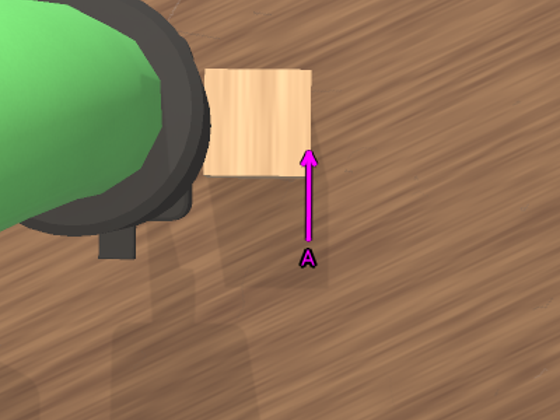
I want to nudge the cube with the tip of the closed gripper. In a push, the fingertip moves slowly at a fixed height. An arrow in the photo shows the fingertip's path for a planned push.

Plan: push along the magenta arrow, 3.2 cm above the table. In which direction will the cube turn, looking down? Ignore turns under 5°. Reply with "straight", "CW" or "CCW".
CCW
